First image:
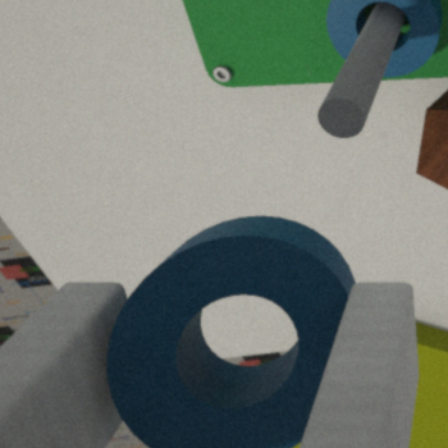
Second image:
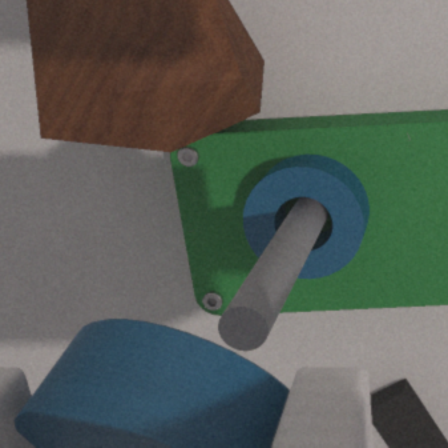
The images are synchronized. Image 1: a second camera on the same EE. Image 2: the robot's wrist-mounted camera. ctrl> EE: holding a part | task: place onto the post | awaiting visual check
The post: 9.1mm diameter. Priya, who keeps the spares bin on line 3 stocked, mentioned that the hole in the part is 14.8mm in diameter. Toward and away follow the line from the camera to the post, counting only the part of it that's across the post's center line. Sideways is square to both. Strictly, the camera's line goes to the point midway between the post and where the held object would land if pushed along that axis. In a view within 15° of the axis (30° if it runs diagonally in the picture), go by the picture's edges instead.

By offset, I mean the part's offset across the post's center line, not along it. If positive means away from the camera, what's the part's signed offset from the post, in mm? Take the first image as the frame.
+15 mm
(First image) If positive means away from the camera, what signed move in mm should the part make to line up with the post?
-15 mm
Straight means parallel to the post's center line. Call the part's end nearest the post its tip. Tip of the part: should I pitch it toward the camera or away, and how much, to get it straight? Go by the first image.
Toward, 30°
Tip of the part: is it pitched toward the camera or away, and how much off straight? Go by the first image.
Away, 30°
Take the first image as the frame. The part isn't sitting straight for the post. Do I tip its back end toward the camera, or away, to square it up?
Away
